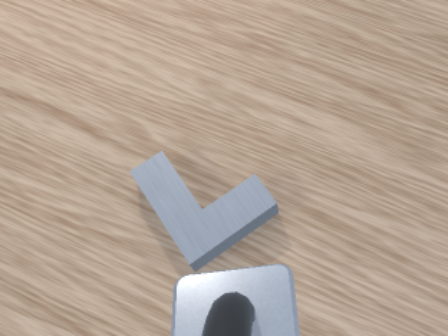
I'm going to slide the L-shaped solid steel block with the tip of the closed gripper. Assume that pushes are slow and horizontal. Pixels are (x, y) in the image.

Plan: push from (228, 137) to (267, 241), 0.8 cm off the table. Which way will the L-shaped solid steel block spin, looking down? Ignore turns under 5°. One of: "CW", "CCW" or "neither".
CW
